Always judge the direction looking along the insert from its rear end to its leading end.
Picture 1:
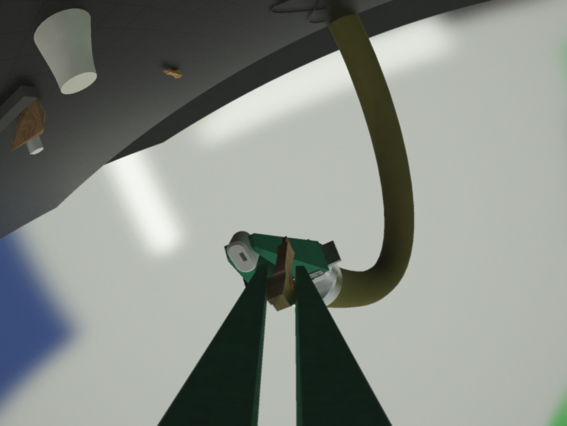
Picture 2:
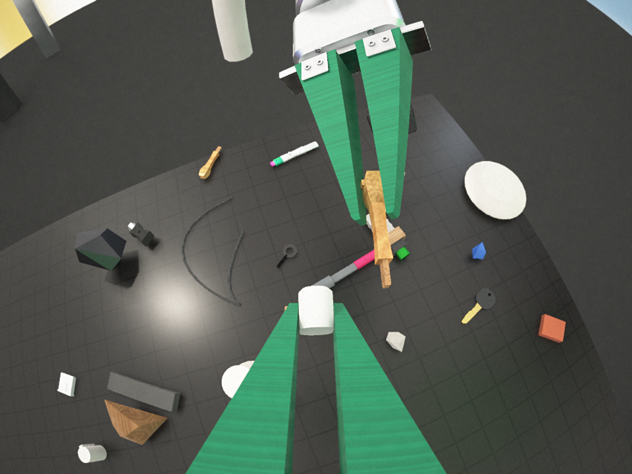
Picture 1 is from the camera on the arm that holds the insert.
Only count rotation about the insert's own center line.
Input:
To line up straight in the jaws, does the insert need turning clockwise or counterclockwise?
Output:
Clockwise
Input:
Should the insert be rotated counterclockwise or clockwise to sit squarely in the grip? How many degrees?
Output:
30° clockwise
